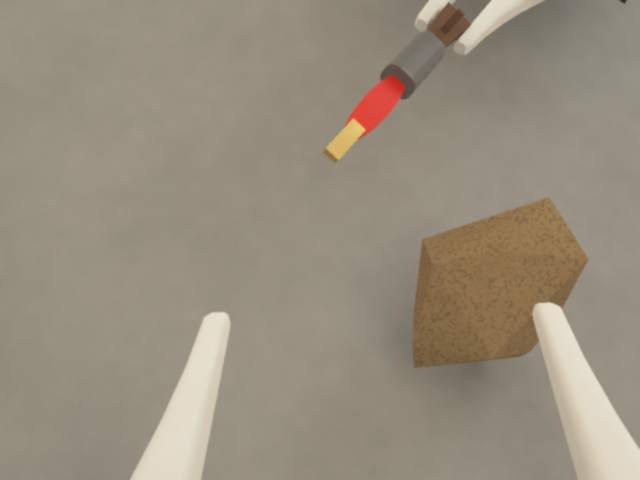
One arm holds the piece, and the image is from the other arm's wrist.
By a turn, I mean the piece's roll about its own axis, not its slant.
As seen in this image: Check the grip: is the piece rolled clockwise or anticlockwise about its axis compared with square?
clockwise
